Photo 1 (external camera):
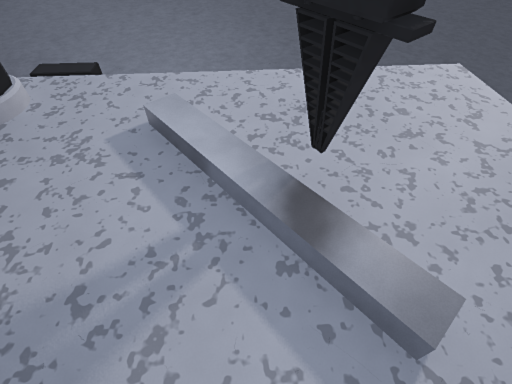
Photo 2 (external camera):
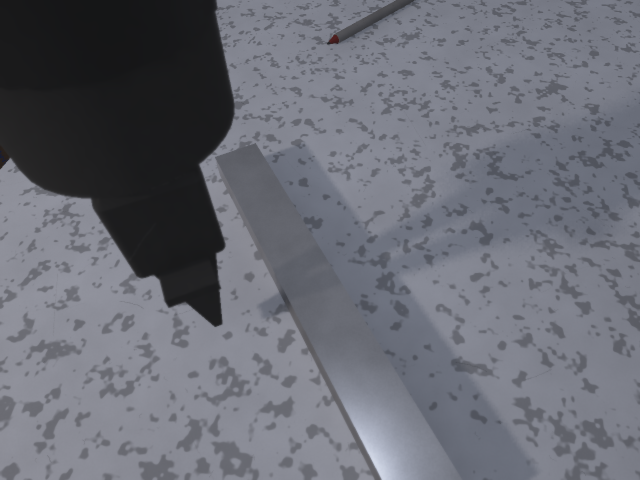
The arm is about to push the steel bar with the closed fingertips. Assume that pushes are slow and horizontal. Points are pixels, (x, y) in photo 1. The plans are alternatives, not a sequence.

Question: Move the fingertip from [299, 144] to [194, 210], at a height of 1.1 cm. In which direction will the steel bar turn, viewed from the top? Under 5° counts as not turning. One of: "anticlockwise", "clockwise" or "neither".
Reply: anticlockwise

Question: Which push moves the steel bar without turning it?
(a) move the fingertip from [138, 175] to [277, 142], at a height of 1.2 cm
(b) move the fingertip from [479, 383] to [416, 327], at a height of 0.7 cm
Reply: (b)

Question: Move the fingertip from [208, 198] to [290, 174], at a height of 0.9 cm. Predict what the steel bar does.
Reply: It slides along with almost no turn.

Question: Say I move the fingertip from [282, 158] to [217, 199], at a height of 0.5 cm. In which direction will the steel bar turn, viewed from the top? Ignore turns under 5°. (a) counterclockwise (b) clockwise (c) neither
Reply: a

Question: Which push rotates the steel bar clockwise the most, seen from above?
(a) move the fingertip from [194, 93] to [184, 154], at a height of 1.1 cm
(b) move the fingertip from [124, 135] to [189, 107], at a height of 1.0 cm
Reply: (b)

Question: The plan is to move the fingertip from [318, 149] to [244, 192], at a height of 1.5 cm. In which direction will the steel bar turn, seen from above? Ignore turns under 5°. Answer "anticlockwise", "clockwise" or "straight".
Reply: clockwise
